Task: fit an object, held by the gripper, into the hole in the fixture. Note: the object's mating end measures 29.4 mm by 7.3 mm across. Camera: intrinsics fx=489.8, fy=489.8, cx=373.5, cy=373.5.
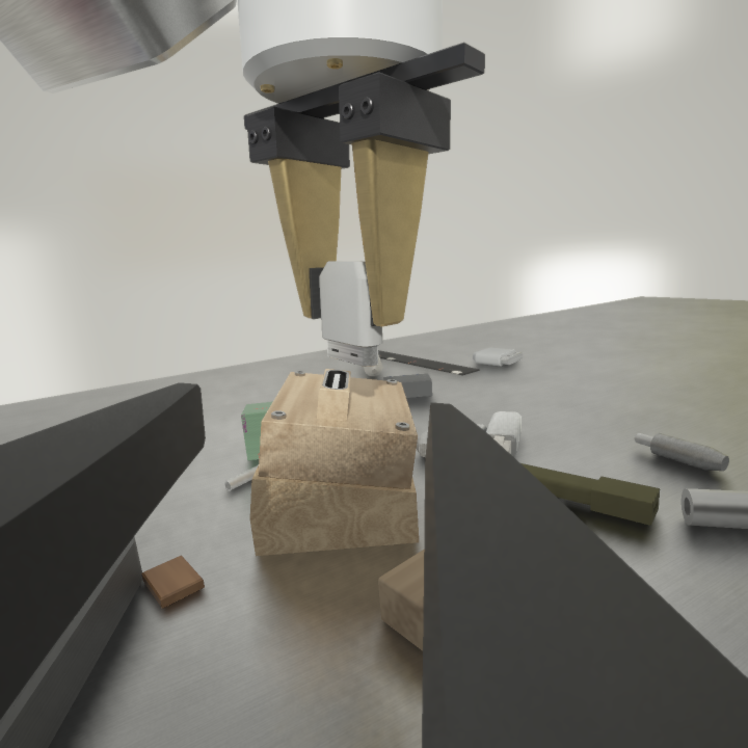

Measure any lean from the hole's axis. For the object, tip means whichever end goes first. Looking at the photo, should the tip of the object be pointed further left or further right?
It should be pointed further left.

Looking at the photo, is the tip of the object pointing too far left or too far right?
It's pointing too far right.

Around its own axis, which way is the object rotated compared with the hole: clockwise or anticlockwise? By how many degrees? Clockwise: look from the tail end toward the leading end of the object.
anticlockwise, 38°

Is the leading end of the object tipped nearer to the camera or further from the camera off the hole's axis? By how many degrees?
0°

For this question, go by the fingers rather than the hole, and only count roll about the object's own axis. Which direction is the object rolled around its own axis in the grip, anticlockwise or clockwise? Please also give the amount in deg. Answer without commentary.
clockwise, 9°

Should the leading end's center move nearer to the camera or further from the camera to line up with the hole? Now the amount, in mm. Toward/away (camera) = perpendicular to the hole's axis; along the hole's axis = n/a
further, 0.5 mm

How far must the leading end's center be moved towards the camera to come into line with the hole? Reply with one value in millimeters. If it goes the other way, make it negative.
-0.5

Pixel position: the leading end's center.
(351, 360)

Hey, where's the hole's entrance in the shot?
(336, 378)

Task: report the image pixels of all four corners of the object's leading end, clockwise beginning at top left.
(324, 356), (338, 353), (381, 364), (367, 367)

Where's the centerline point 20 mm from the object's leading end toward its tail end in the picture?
(350, 311)

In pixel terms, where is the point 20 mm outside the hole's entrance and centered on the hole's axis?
(340, 331)

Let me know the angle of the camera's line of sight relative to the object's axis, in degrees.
77°

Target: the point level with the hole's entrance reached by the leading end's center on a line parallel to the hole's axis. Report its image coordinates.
(349, 380)
